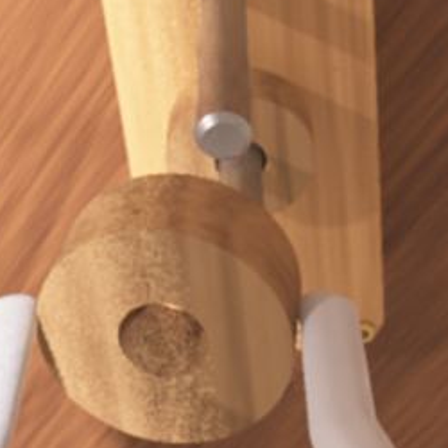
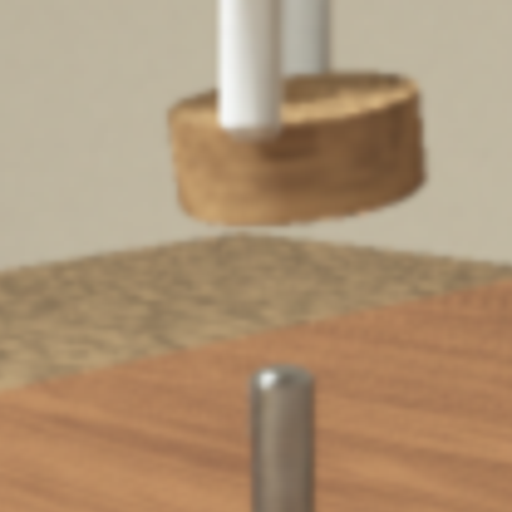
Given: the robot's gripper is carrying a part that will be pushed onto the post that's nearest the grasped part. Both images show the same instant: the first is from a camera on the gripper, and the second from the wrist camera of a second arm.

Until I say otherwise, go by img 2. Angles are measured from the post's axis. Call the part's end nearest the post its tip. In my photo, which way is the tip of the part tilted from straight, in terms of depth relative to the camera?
Away from the camera
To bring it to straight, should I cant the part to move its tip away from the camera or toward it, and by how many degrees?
Tip toward the camera, 7.7°
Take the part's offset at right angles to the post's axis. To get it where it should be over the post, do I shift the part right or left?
left
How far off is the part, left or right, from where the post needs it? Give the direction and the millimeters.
3.0 mm right
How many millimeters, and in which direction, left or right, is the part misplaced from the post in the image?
3.0 mm, right
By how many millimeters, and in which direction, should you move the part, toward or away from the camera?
6.1 mm away from the camera
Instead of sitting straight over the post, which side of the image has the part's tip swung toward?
Right
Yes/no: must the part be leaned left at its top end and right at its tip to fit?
no
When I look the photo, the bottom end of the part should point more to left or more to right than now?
left
